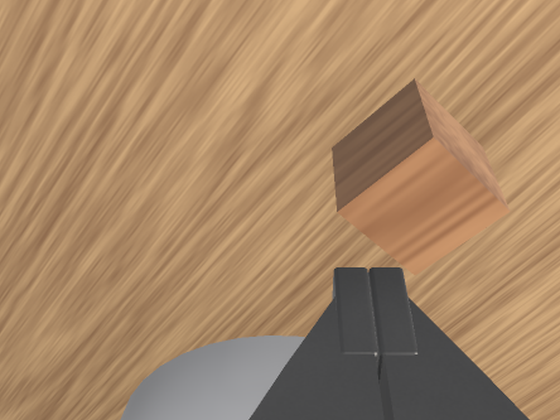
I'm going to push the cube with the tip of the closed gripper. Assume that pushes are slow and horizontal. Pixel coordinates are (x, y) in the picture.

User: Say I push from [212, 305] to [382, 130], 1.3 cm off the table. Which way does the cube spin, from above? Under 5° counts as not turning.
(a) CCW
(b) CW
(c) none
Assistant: b
